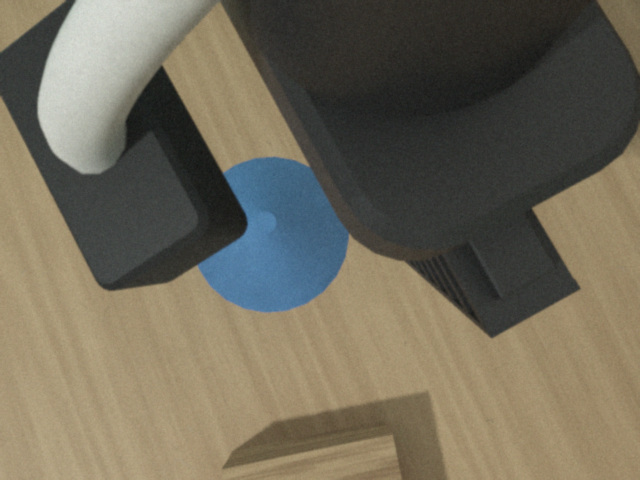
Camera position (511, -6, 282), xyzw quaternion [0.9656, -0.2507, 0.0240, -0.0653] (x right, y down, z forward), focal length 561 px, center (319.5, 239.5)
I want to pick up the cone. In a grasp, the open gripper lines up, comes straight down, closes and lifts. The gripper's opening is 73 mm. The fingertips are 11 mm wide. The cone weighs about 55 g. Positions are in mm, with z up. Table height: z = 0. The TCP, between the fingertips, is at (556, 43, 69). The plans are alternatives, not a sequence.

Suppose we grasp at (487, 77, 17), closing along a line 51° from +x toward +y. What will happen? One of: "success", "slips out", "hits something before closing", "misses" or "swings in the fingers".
misses

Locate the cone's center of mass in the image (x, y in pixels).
(268, 230)

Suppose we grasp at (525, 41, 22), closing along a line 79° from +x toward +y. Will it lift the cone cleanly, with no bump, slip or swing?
No
